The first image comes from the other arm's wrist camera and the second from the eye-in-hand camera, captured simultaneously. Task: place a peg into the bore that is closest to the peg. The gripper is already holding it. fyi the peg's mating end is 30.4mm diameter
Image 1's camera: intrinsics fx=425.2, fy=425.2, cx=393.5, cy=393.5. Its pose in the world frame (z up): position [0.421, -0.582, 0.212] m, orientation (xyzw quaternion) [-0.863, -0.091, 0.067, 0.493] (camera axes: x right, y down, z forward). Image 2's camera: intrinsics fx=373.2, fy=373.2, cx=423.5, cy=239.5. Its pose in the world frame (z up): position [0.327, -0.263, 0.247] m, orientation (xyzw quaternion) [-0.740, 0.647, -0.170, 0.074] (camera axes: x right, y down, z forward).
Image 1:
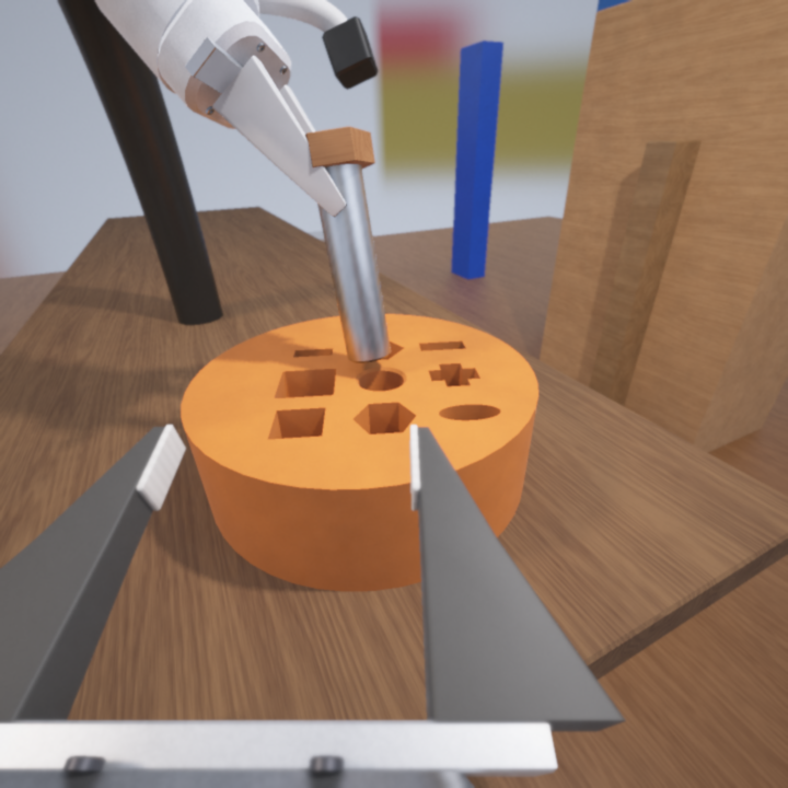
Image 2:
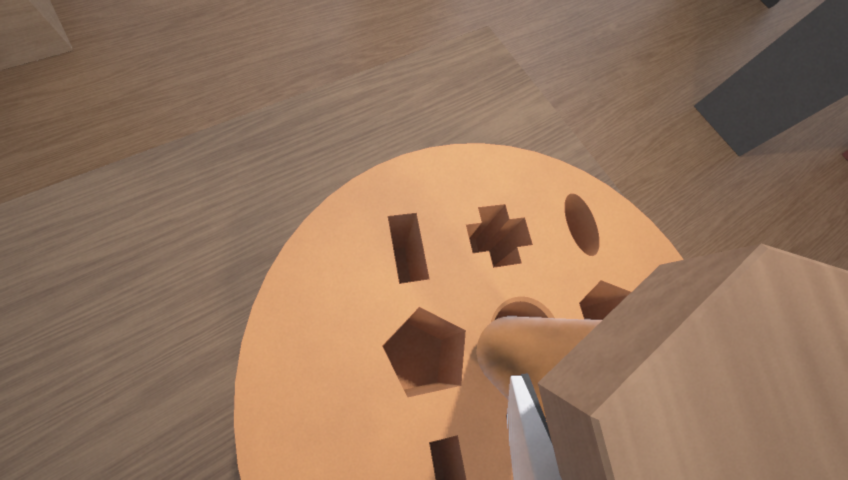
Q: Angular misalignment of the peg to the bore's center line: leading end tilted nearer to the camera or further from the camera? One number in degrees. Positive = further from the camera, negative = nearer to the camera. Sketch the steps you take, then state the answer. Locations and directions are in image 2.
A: Leading end at [510, 351]
50 mm back along its center line: [547, 368]
If it were straight, that would be at [570, 343]
The difference has a component of 27.2 px nearer to the camera
At about 2.97 px/mm, that's 27.2 / 2.97 = 9.2 mm
Its back end leans asin(9.2 / 50) = 11° that way, so its leading end points further from the camera
Final answer: 11
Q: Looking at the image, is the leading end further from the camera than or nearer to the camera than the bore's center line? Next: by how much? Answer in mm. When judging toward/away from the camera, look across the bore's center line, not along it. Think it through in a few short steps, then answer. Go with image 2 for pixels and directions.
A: Image 2: leading end at [510, 351], bore at [525, 333]
Image 1: leading end at [369, 357], bore at [381, 378]
Let g be the gap along the axis, d the offset away from image 2's camera, and s the offset downward in image 2
s ≈ 6.8 mm
In image 2 it looks -8.4 mm out along the axis: 0.41 g + 0.91 d - 0.04 s = -8.4
In image 1 it looks 15.0 mm out along the axis: 0.88 g - 0.47 d - 0.01 s = 15.0
Solving: g = 10.0 mm, d = -13.4 mm
Final answer: nearer, 13.4 mm
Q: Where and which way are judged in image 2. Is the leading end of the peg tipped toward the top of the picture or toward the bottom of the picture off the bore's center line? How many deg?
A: up, 7 degrees
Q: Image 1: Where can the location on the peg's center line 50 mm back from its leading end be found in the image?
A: [356, 284]
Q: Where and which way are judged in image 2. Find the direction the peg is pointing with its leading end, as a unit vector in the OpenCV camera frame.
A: [0.01, 0.19, 0.98]
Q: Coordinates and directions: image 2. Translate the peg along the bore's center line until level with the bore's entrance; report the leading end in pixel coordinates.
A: [502, 352]
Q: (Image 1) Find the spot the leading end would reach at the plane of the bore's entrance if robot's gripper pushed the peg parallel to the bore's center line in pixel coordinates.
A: [370, 370]
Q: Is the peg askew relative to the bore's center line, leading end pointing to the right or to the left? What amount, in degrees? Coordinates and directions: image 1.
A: right, 7 degrees
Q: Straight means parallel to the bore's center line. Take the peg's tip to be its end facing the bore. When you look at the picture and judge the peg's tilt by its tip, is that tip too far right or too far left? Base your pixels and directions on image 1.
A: The tip is too far right.
